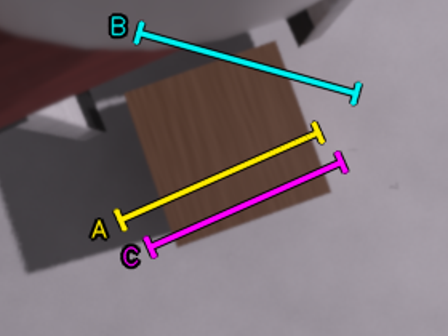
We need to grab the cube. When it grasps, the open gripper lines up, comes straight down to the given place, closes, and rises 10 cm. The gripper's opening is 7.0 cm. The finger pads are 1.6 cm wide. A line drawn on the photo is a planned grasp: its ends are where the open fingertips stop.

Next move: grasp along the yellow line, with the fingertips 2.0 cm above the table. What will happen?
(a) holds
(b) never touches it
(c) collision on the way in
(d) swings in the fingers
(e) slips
a
